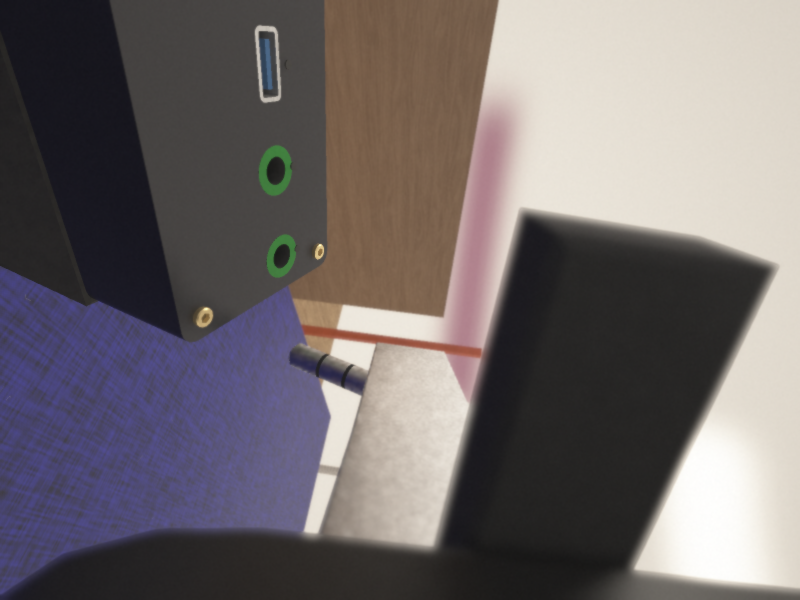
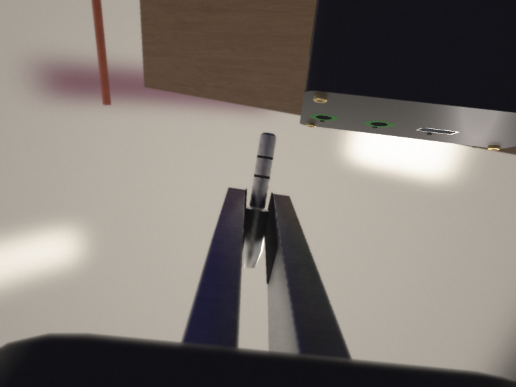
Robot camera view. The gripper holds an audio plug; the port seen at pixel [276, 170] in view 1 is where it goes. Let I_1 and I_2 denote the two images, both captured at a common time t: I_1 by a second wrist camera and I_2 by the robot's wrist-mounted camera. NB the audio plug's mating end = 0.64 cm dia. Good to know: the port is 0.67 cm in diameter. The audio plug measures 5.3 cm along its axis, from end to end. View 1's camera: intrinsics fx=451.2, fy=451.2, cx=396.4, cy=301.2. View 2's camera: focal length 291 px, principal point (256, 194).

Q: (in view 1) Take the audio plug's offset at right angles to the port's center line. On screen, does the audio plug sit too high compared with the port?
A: No
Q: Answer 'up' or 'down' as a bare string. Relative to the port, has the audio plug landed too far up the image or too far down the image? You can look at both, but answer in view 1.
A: down
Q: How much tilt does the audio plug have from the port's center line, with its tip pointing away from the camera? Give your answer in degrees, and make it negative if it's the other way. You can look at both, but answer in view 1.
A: -1.2
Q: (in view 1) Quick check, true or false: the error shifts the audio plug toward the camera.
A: False
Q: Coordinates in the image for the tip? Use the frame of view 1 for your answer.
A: (294, 353)
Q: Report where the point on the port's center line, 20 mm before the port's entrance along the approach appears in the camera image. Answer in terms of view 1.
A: (346, 187)
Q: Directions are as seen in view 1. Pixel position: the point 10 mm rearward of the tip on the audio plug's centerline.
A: (326, 367)
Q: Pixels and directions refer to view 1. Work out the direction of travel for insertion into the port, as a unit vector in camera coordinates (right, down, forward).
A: [-0.88, -0.29, 0.37]
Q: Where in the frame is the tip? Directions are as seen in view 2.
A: (268, 133)
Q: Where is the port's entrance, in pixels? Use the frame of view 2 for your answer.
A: (379, 124)
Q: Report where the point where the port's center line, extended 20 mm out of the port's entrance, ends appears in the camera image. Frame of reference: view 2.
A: (371, 172)
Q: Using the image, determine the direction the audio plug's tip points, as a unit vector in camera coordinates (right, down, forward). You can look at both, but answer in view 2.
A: [0.16, -0.98, -0.07]
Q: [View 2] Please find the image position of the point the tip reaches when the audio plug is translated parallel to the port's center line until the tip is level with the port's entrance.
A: (273, 104)
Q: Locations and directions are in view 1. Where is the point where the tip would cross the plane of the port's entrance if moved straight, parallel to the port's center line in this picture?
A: (260, 339)
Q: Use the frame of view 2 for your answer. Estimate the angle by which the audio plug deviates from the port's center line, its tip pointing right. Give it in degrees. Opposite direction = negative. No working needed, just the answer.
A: +0.9
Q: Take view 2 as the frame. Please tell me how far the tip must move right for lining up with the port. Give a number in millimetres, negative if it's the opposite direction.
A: +42
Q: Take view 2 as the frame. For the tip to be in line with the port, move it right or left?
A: right
